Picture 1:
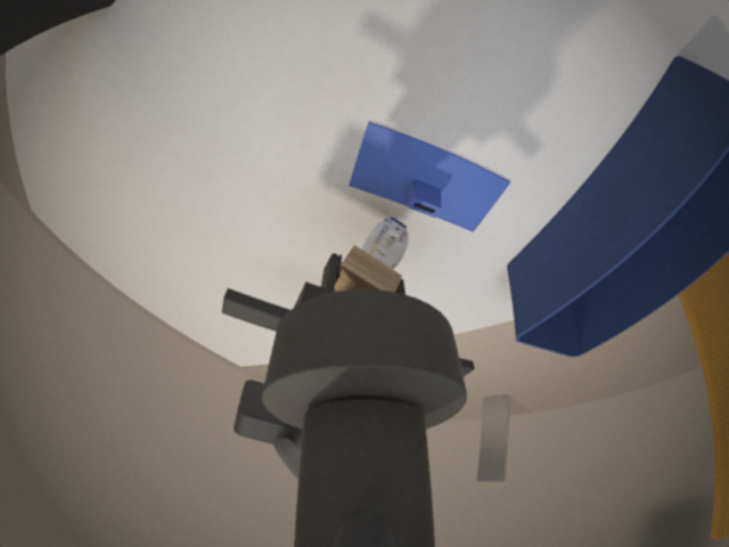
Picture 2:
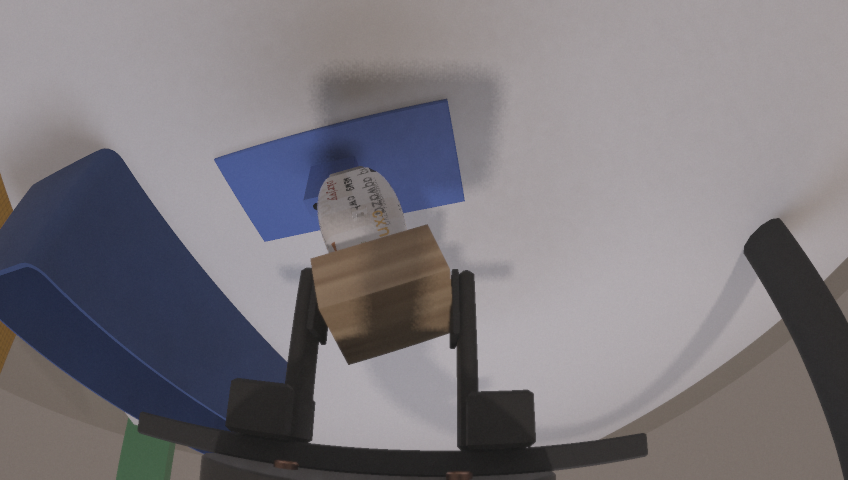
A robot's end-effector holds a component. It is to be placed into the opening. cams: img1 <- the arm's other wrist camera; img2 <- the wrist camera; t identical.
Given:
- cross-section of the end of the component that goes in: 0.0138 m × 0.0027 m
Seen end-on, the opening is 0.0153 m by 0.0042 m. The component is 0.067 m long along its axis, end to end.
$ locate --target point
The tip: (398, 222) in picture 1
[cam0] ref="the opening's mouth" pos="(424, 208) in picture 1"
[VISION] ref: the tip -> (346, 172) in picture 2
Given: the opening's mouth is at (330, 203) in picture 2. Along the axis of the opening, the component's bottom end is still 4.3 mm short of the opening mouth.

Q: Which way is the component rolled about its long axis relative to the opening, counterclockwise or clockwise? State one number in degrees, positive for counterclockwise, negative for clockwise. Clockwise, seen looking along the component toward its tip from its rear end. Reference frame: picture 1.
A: -6

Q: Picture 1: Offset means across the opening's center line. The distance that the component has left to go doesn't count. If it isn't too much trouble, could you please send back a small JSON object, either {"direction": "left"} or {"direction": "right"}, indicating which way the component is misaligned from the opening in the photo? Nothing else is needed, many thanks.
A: {"direction": "left"}

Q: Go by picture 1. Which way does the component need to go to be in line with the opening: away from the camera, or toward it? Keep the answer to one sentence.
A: It needs to go toward the camera.

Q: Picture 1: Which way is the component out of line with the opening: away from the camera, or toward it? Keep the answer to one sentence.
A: It is out of line away from the camera.

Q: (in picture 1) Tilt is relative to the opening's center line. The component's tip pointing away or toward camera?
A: away

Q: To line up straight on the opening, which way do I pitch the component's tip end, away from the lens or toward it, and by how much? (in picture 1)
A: Toward the lens, 4°

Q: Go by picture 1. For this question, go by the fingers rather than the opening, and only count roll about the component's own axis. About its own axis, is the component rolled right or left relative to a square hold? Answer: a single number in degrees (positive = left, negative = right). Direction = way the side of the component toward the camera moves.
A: 6

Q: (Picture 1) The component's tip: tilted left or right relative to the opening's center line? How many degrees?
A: 13° right

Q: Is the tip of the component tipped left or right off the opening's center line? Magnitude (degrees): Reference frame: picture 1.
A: 13° right

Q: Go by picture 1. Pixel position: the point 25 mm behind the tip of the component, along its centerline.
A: (385, 244)

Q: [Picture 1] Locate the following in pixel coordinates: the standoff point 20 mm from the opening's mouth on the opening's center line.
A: (423, 228)

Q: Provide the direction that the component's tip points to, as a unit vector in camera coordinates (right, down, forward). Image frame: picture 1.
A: [0.40, -0.67, 0.62]

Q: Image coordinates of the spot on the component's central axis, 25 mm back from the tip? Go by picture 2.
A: (359, 215)

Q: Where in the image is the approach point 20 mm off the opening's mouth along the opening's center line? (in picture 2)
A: (326, 239)

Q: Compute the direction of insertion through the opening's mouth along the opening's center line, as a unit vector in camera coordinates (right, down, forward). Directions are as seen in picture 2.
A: [-0.08, -0.71, 0.70]

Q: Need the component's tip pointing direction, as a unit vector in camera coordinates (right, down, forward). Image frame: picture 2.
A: [-0.31, -0.65, 0.70]

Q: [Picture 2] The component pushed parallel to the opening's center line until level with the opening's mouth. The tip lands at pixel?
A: (347, 165)

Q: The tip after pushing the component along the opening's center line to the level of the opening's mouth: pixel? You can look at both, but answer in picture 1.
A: (399, 218)
